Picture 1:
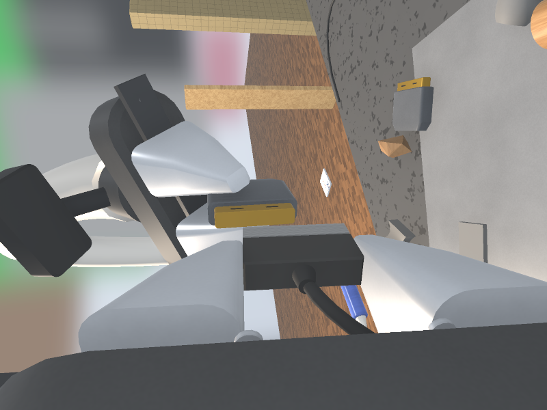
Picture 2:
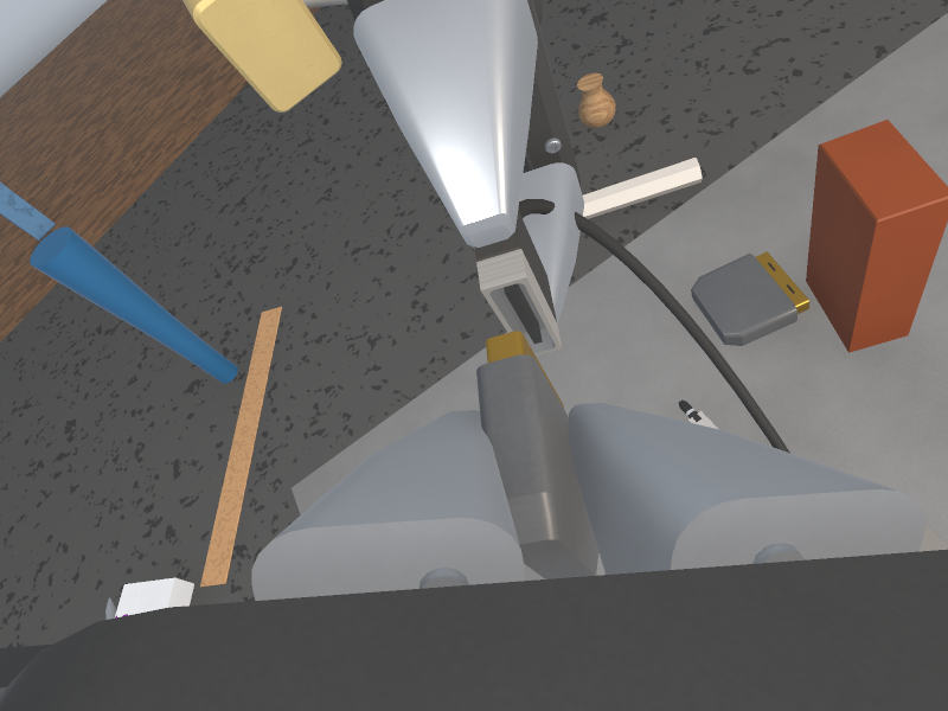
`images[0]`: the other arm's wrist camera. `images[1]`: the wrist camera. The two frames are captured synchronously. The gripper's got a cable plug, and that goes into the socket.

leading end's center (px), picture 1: (255, 218)
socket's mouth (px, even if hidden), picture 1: (293, 237)
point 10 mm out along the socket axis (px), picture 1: (290, 225)
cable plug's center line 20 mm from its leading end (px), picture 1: (249, 200)
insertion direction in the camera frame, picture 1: [0.08, 0.39, -0.92]
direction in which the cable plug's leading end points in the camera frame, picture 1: [0.19, 0.38, -0.90]
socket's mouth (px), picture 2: (525, 322)
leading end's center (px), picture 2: (528, 375)
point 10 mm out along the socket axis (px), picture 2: (532, 359)
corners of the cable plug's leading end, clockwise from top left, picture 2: (483, 338), (520, 328), (564, 406), (534, 413)
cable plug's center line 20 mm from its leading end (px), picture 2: (541, 466)
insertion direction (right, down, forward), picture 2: [-0.11, -0.88, 0.46]
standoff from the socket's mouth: 20 mm
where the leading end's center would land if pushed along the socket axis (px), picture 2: (514, 294)
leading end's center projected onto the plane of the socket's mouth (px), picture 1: (257, 241)
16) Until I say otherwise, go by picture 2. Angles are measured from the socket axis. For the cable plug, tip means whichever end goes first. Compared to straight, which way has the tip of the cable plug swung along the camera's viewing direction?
Away from the camera
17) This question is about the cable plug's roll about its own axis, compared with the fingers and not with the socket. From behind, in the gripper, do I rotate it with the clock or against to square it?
with
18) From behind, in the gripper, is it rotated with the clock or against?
against
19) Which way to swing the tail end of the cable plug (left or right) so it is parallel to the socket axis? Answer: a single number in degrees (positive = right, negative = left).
1
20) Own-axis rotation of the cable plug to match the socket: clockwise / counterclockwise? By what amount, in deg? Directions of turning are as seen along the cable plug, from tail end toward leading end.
1 degree clockwise
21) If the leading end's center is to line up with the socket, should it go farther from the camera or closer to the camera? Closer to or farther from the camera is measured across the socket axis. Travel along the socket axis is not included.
farther
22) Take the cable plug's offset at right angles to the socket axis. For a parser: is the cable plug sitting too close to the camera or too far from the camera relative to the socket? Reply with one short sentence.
It is too close to the camera.
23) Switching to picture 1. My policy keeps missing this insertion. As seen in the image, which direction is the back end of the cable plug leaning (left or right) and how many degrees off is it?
Left, 6 degrees
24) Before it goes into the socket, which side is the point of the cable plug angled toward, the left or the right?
It's angled toward the right.
